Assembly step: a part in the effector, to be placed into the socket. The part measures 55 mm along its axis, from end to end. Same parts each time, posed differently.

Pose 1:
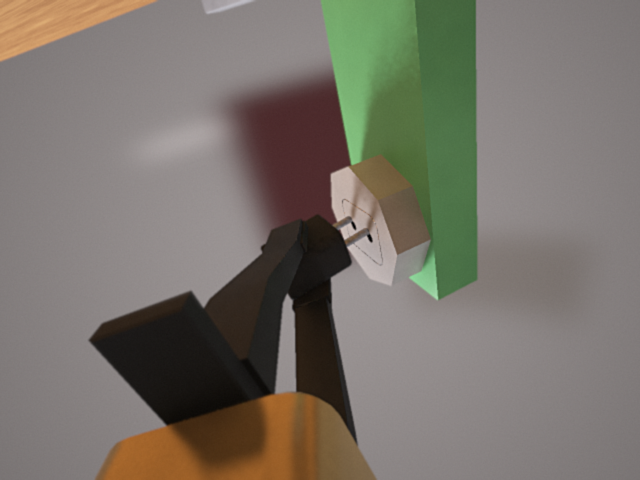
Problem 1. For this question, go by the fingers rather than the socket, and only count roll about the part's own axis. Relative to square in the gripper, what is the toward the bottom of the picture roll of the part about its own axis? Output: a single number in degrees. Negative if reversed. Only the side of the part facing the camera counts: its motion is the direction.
+9
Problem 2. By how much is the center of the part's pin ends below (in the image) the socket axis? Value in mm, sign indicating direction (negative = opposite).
-4.2
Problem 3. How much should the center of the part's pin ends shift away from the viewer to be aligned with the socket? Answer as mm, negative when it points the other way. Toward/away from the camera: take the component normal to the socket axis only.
+2.4
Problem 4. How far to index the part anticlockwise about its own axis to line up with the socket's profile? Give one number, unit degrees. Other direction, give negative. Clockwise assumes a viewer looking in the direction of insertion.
+2
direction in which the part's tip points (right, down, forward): [0.85, -0.50, 0.20]

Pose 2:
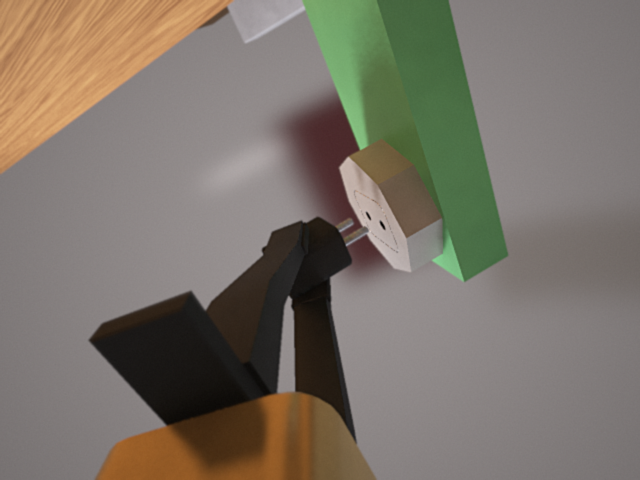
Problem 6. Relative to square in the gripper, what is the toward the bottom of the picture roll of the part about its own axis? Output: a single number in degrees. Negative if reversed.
0
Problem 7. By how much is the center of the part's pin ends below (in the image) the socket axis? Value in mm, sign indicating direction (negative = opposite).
-2.2
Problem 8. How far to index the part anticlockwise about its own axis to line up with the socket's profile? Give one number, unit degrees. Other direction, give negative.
0
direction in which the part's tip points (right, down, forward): [0.85, -0.50, 0.20]
